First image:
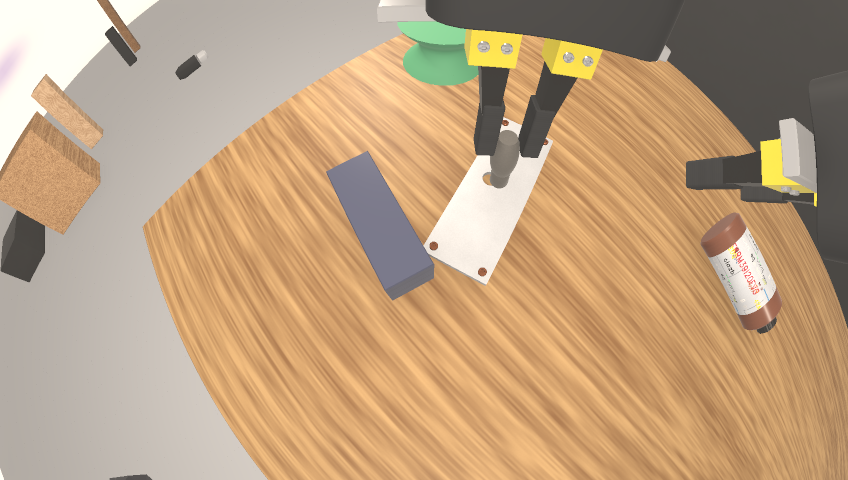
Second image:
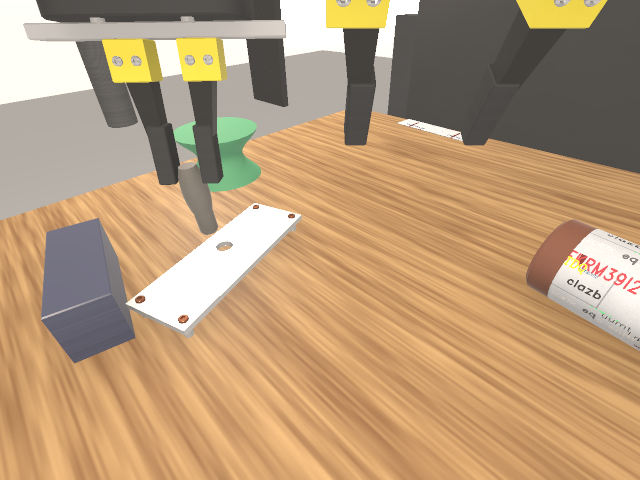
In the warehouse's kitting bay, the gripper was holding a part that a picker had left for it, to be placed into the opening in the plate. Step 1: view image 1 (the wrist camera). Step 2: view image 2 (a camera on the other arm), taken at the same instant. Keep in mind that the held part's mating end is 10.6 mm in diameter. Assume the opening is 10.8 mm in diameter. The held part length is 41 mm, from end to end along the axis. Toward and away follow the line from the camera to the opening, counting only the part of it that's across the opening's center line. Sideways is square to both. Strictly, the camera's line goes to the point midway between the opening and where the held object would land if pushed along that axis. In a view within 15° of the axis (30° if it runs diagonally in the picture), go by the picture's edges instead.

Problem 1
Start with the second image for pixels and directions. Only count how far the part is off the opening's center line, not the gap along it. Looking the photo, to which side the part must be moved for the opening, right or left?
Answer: Right
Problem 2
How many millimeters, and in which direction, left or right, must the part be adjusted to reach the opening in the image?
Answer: 6.2 mm, right
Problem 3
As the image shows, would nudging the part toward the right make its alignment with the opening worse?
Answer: No
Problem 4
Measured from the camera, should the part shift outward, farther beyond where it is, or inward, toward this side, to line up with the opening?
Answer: Outward
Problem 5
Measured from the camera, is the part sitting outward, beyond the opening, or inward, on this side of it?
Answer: Inward
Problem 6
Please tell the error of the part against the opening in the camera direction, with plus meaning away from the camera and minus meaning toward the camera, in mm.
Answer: -15.1 mm
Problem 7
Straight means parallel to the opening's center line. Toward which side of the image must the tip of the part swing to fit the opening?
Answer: Left
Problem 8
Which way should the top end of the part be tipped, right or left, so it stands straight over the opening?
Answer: It should be tipped right.
